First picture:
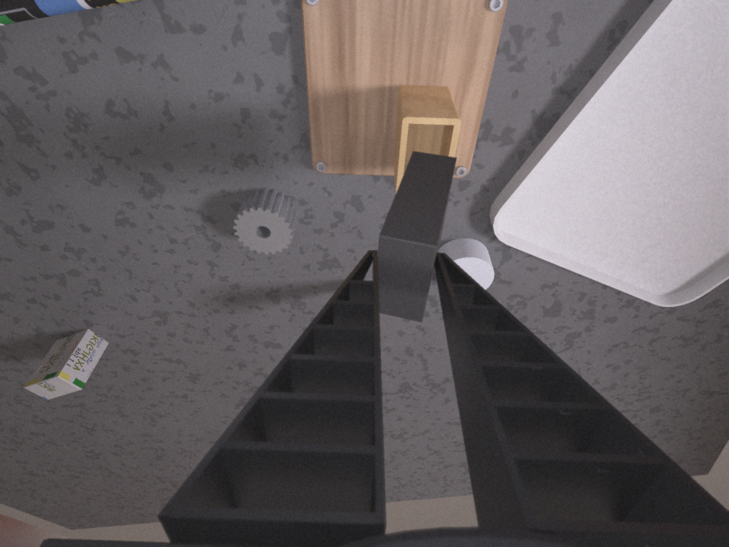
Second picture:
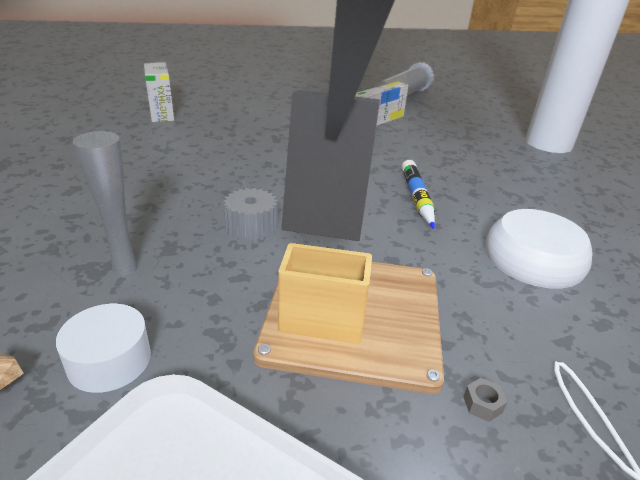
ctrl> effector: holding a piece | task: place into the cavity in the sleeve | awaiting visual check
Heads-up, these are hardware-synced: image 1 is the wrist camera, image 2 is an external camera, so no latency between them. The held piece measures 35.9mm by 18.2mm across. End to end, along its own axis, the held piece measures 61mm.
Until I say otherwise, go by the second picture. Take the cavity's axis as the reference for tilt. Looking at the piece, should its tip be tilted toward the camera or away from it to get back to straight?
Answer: away
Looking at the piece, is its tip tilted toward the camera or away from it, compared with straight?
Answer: toward
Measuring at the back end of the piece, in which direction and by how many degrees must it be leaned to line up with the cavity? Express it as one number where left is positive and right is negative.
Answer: +2°
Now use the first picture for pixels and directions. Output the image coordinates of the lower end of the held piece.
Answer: (429, 191)
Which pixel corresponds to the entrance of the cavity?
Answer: (425, 163)
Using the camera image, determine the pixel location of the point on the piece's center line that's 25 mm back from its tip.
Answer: (419, 223)
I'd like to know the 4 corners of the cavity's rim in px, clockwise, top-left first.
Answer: (408, 123), (454, 125), (441, 197), (401, 196)
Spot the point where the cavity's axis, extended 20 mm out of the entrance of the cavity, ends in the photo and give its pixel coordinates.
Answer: (429, 185)
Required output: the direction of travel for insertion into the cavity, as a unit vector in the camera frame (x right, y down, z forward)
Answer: [0.02, -0.69, 0.72]
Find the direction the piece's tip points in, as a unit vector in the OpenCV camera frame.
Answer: [0.26, -0.65, 0.71]
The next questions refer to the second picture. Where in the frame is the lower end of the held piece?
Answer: (322, 229)
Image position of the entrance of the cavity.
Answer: (326, 263)
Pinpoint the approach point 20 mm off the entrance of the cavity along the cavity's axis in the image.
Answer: (329, 229)
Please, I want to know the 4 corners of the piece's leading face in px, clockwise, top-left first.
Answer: (288, 218), (361, 228), (359, 241), (281, 230)
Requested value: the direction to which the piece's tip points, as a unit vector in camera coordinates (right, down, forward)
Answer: [-0.10, 0.93, 0.35]
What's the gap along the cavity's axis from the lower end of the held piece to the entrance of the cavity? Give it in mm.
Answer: 19 mm
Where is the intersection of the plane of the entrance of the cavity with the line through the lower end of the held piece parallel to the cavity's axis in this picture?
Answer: (320, 262)
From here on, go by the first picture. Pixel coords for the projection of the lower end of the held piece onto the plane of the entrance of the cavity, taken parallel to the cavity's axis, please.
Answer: (425, 169)
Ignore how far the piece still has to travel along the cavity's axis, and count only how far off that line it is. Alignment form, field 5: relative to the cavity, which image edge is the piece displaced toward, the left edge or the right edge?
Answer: Left edge
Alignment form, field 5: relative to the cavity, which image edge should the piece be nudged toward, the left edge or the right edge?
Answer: Right edge
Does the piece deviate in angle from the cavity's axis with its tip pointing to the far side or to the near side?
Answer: Far side
